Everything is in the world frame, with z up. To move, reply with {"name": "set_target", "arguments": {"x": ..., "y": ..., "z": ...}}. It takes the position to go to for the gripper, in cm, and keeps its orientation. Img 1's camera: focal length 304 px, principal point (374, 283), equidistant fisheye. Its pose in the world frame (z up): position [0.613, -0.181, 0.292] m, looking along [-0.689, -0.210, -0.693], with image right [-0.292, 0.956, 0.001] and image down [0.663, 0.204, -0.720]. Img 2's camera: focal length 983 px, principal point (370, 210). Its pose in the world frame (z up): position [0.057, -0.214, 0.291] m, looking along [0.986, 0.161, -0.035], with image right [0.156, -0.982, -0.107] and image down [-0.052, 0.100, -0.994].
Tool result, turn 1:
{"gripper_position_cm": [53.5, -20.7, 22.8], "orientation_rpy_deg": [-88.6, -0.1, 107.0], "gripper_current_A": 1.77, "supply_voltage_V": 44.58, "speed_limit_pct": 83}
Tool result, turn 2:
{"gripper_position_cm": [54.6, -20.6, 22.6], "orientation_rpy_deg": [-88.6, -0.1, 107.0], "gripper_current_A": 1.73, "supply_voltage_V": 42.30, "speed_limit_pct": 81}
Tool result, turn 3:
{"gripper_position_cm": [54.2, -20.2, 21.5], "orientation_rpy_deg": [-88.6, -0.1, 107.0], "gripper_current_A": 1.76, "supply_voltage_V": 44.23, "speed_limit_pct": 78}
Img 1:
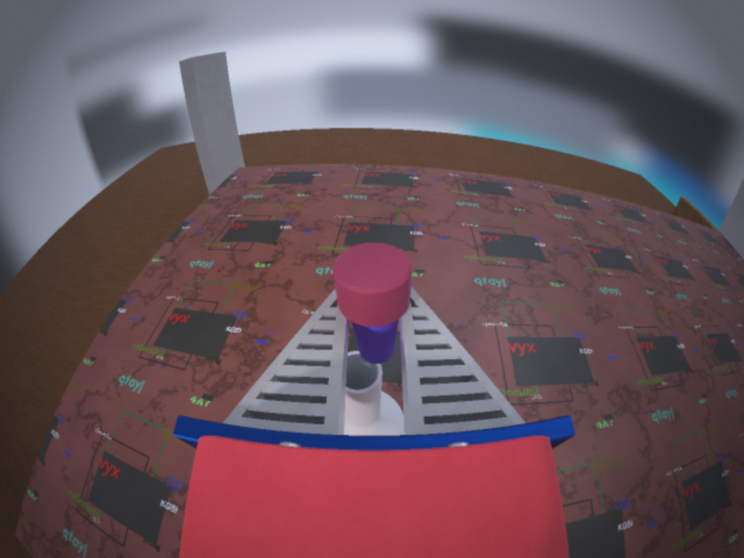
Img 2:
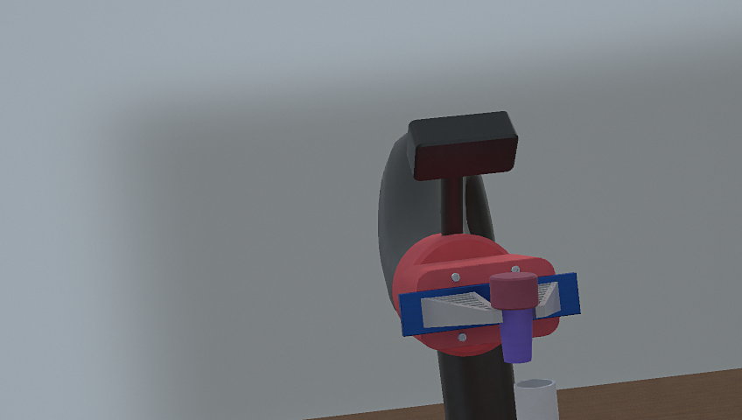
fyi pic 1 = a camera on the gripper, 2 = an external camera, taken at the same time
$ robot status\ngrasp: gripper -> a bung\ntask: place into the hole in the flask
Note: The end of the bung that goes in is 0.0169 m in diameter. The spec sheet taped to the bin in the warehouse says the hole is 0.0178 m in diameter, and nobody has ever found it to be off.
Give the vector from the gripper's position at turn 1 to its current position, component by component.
[0.7, 0.5, -1.3]

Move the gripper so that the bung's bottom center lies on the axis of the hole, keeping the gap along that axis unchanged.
{"name": "set_target", "arguments": {"x": 54.7, "y": -20.9, "z": 21.5}}
